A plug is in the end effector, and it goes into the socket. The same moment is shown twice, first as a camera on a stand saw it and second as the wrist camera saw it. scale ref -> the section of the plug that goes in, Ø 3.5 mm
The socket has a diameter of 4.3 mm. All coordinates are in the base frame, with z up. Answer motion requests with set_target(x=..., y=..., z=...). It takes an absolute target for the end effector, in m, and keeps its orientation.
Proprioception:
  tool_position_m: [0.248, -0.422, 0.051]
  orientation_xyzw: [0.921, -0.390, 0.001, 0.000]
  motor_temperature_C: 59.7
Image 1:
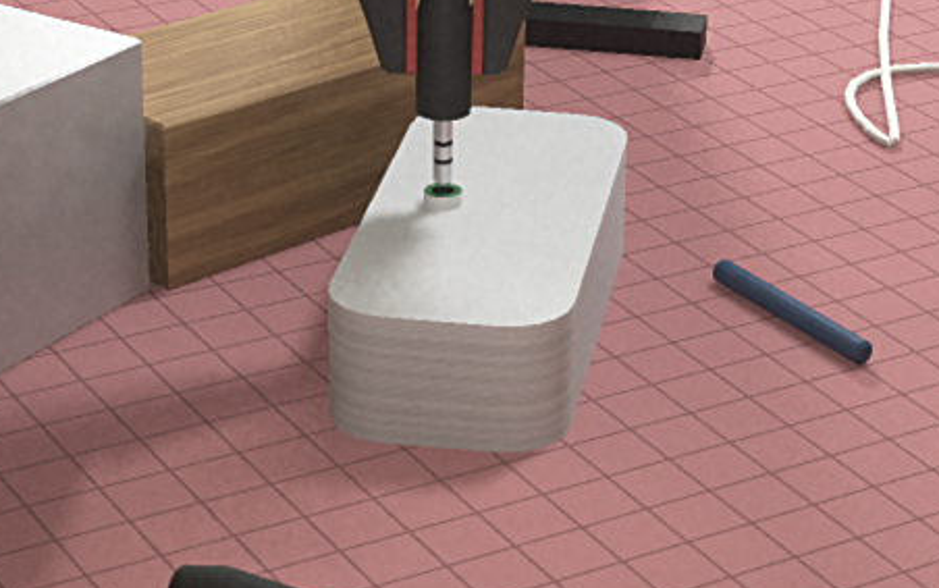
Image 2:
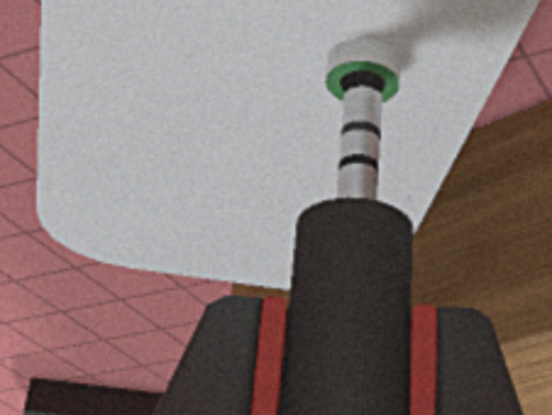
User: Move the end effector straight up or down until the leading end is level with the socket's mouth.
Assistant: set_target(x=0.248, y=-0.422, z=0.049)
